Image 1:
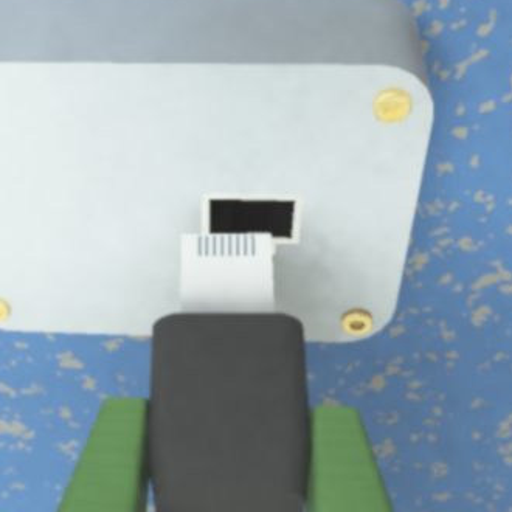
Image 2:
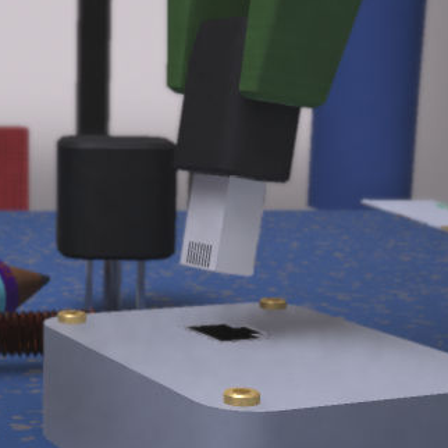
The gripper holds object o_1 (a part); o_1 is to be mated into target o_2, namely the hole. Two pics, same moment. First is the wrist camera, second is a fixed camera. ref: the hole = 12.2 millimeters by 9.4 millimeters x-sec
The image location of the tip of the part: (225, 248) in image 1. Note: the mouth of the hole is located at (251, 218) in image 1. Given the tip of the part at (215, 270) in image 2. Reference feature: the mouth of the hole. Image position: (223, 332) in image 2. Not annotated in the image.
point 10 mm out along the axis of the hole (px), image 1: (250, 265)
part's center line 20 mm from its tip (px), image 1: (227, 374)
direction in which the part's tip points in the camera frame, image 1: [0.05, -0.82, 0.57]
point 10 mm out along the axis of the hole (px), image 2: (225, 272)
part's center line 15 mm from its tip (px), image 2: (229, 176)
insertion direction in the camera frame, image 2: [-0.02, 0.97, 0.22]
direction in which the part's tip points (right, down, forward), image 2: [-0.14, 0.98, 0.12]
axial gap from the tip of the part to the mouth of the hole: 11 mm
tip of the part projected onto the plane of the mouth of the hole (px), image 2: (212, 338)
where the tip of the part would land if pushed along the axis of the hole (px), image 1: (227, 197)
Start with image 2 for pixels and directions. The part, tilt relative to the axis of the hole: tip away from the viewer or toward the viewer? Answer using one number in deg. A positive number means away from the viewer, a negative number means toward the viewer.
-6.6
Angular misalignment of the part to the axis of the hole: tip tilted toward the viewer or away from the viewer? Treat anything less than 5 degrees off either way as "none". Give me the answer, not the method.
toward
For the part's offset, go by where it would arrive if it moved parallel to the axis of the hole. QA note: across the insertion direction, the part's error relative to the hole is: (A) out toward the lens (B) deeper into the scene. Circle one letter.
A
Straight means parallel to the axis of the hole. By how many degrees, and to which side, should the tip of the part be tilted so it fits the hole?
6.6° to the right
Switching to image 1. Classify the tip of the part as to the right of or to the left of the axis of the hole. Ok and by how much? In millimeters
left, 3 mm
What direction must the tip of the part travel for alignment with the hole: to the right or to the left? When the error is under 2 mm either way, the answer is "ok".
right
